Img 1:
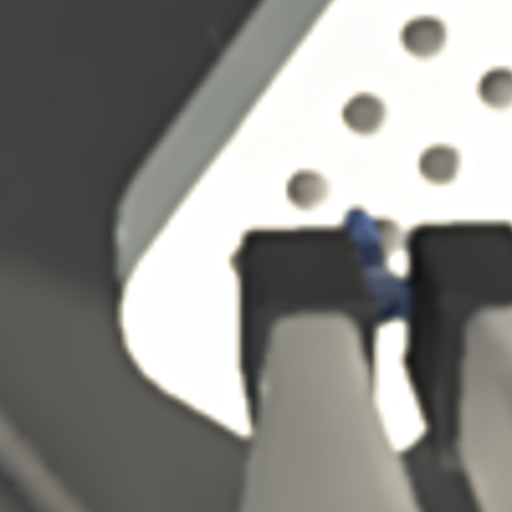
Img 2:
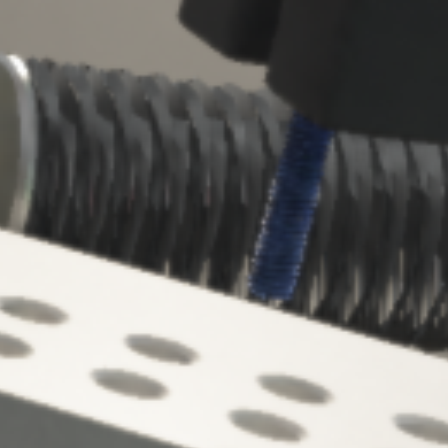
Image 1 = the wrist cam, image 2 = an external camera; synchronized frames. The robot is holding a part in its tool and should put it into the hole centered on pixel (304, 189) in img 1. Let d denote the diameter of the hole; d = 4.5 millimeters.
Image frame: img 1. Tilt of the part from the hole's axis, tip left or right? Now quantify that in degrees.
1° right

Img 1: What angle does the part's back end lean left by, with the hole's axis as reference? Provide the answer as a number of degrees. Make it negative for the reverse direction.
1
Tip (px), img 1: [356, 217]
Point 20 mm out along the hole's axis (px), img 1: [333, 277]
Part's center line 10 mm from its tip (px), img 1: [370, 261]
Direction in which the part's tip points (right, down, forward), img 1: [-0.04, -0.42, 0.91]
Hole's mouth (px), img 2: [267, 425]
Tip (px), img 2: [268, 292]
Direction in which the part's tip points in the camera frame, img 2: [-0.21, 0.94, 0.26]
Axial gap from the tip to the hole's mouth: 8 mm
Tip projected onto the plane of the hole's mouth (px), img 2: [241, 402]
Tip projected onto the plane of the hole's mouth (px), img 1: [344, 186]

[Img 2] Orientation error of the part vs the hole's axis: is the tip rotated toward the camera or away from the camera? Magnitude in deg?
1° away
